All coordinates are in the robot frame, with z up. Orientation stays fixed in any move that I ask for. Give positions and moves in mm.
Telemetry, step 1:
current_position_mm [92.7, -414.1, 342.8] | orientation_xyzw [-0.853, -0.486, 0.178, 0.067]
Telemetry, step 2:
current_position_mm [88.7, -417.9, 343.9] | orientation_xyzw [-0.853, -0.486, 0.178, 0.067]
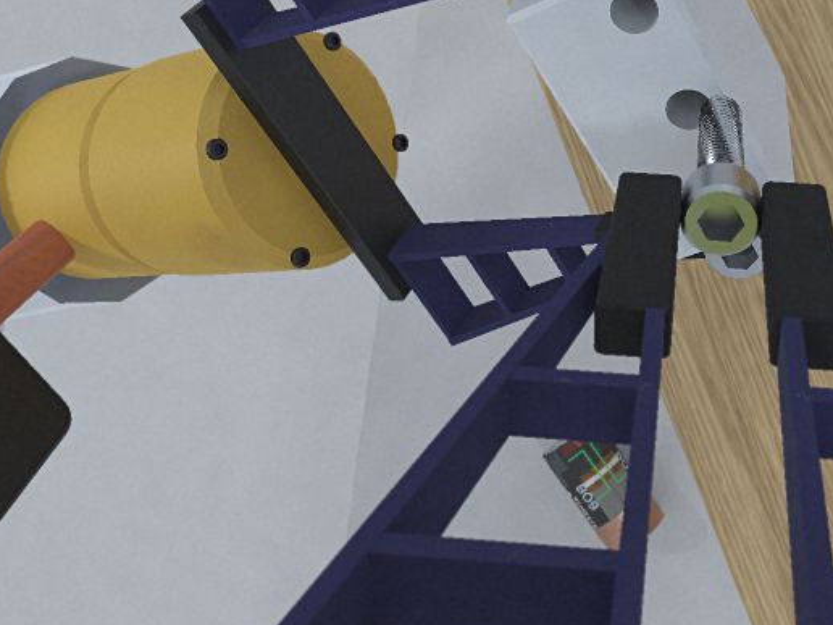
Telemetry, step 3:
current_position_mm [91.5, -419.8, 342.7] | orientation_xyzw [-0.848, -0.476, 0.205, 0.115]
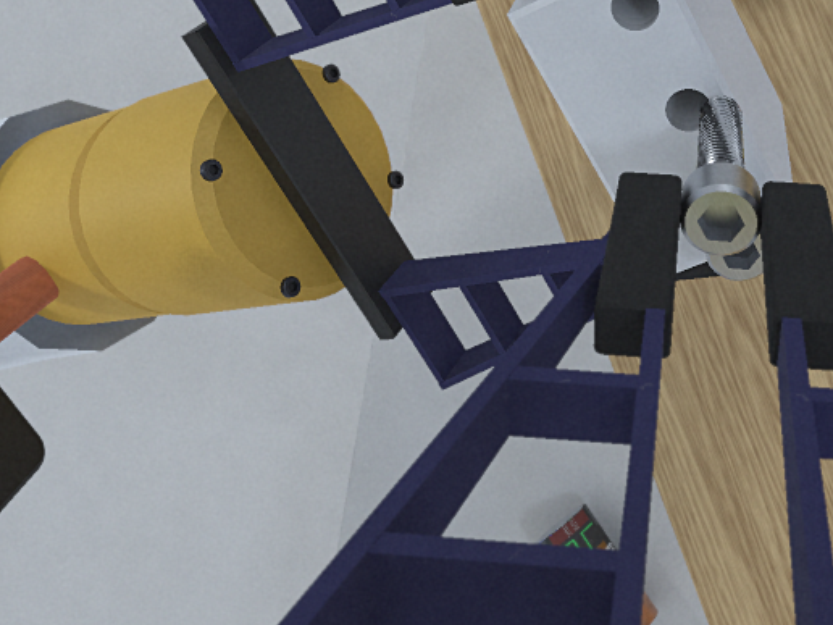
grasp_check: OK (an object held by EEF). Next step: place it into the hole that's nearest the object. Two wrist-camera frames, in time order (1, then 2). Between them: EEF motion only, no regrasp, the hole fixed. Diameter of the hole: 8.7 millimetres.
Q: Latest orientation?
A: [-0.848, -0.476, 0.205, 0.115]
